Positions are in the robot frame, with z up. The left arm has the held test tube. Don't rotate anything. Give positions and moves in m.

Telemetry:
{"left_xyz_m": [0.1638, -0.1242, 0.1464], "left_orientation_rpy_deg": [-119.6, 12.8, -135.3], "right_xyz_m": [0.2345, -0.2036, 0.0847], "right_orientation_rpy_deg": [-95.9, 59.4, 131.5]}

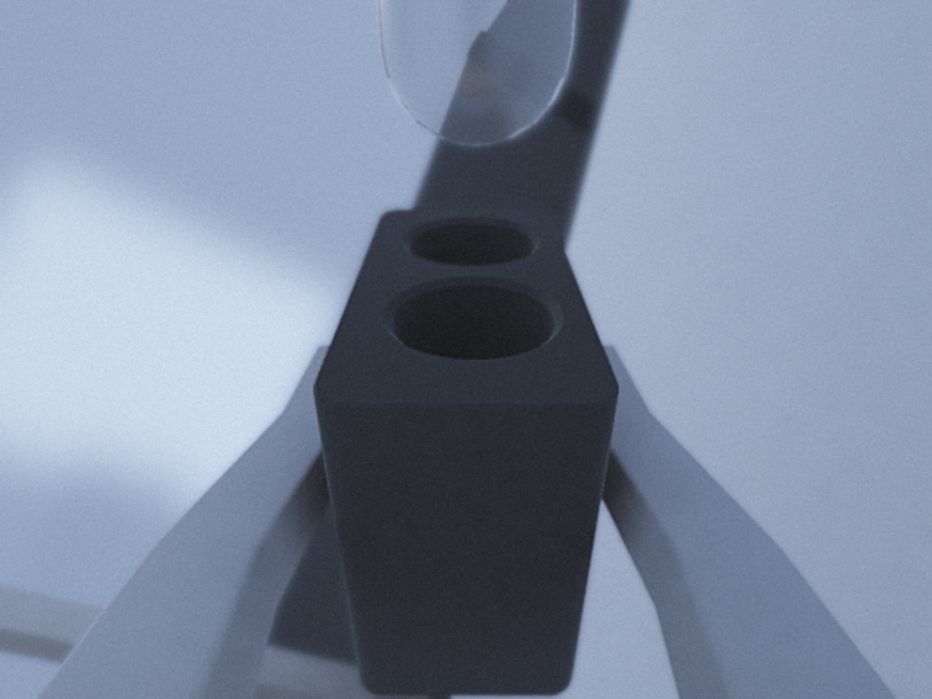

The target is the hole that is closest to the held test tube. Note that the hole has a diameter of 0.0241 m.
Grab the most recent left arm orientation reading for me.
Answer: [-119.6, 12.8, -135.3]
